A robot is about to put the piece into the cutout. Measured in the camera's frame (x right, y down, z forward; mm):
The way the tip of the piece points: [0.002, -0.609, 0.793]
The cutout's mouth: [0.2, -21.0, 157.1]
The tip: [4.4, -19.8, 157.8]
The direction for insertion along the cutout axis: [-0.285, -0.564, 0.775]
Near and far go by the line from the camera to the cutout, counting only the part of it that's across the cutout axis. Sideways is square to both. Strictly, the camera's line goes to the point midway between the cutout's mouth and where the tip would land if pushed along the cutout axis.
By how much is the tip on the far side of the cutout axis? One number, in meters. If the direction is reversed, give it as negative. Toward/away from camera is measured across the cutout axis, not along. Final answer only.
0.0031
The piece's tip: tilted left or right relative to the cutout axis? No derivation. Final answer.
right
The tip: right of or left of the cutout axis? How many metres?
right, 0.0028 m
